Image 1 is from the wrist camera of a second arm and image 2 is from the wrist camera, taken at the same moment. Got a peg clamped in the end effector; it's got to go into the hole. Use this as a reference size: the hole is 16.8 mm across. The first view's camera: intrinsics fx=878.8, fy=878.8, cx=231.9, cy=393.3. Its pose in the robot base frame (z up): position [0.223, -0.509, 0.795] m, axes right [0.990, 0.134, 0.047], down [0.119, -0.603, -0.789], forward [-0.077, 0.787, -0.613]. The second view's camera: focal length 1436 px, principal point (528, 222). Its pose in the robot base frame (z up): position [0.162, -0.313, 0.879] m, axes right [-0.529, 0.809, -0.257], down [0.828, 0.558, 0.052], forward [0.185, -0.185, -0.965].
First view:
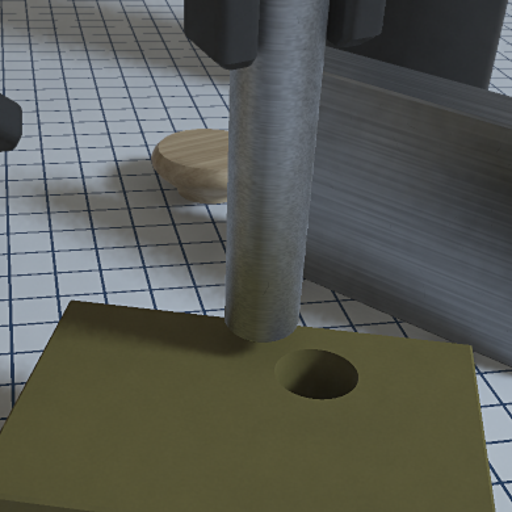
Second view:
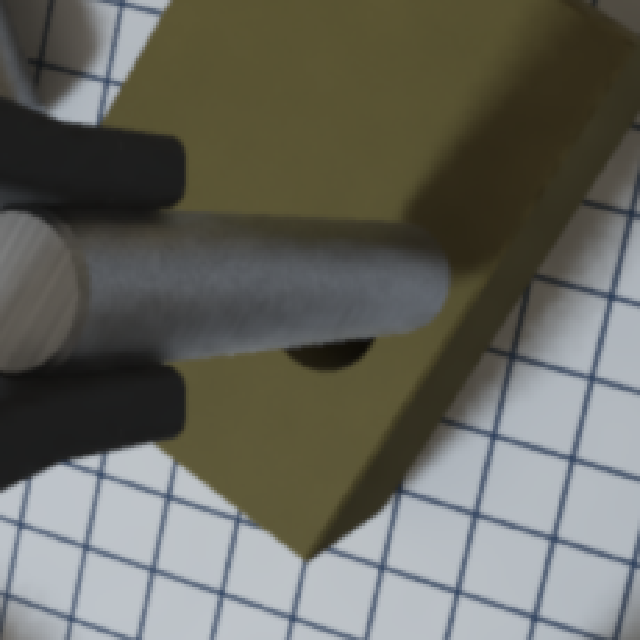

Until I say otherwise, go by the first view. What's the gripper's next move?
Tilt the peg's rear end 6.5° away from the camera, pivoting on its tip. Move the peg 1.21 cm right and 0.84 cm toward the camera. Then slide it straight in.
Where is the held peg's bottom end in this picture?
(261, 320)
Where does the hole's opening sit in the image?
(316, 373)
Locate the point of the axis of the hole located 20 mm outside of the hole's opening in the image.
(327, 286)
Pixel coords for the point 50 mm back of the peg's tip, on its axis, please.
(275, 83)
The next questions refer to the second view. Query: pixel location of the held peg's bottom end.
(400, 277)
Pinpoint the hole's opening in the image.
(324, 312)
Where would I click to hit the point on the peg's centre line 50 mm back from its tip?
(190, 284)
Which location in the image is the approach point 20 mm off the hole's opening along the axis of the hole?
(261, 330)
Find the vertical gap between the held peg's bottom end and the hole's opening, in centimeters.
0.56 cm
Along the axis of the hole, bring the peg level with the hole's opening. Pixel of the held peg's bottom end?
(414, 273)
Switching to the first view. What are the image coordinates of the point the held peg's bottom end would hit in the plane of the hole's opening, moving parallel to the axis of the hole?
(259, 343)
